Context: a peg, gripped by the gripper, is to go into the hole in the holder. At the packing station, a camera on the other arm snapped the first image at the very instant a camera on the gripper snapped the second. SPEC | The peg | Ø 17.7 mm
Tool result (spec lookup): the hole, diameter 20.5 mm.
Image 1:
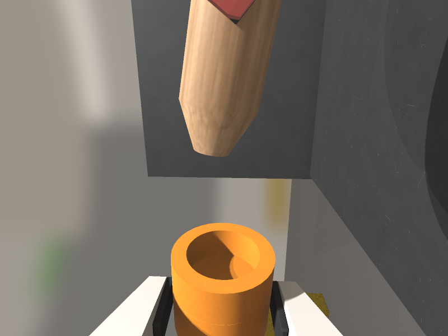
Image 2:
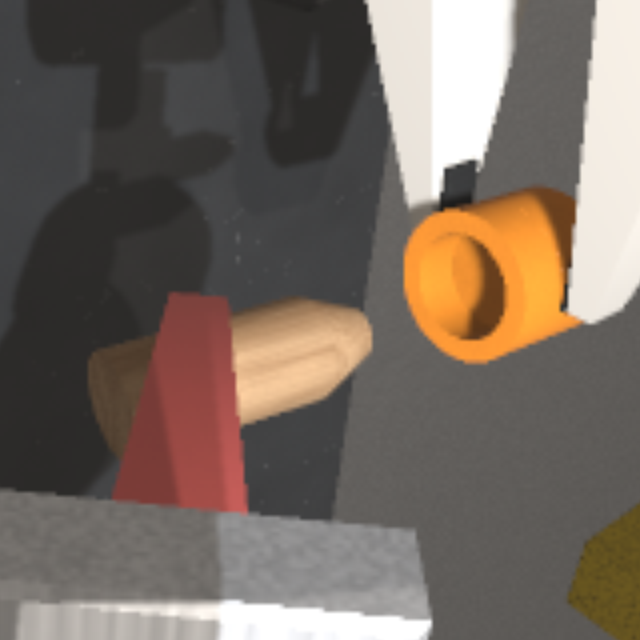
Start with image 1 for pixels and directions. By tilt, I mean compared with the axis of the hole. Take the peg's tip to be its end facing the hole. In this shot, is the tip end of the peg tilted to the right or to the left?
It's tilted to the left.
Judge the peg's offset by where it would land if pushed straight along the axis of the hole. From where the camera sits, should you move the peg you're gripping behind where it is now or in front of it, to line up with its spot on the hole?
Behind
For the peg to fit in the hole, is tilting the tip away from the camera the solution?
Yes
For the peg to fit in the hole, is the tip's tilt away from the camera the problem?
No
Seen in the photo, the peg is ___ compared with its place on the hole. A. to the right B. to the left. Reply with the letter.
B
